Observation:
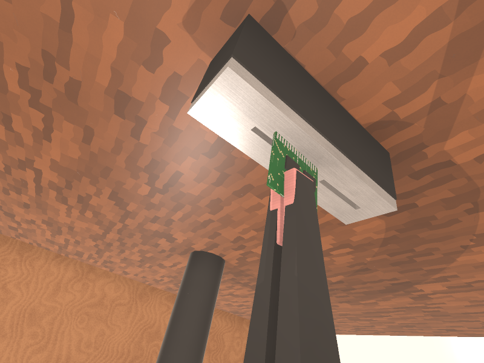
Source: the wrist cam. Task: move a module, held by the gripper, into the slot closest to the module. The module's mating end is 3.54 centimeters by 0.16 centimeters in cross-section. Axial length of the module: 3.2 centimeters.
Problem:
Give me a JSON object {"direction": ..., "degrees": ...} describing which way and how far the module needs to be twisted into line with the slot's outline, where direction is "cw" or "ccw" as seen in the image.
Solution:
{"direction": "ccw", "degrees": 5}

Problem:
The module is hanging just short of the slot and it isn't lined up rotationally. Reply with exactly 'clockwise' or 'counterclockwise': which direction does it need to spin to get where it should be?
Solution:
counterclockwise

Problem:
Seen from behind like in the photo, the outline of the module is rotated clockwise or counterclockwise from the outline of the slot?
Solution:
clockwise

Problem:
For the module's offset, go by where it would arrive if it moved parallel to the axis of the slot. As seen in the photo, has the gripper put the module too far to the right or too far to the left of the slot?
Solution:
It has put it too far to the right.

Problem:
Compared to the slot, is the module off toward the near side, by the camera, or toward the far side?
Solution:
Toward the near side, 1.3 mm.

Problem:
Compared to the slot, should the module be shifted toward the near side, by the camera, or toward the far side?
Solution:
Toward the far side, 1.3 mm.
